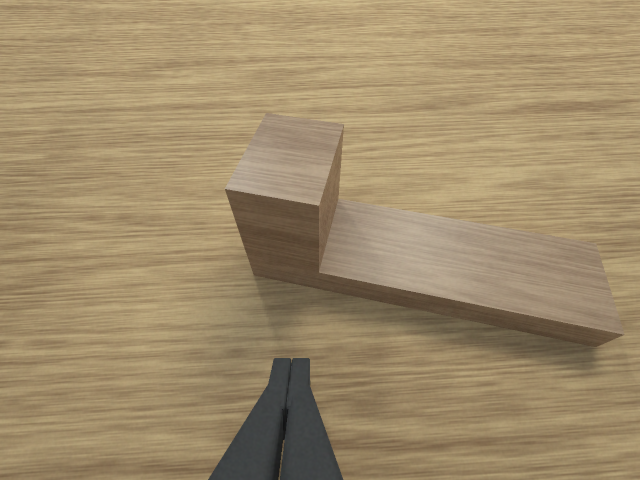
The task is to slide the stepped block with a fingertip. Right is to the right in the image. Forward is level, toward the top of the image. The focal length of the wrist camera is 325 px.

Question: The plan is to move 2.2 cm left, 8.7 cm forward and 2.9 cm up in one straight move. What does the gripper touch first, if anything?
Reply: The stepped block

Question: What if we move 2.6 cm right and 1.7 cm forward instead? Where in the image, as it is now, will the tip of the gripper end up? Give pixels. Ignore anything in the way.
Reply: [356, 327]
